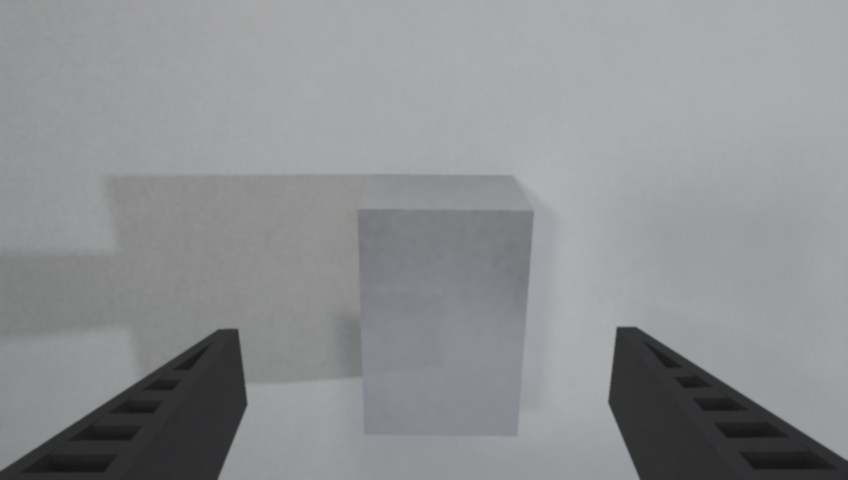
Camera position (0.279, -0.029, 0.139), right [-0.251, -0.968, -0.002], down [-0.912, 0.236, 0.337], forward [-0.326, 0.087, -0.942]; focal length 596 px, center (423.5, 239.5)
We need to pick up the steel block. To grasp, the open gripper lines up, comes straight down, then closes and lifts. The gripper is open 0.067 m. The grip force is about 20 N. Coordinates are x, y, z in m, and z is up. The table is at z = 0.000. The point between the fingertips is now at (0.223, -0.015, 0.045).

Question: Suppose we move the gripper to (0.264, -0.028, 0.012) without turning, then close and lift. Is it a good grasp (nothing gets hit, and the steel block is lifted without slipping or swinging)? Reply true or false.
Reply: false
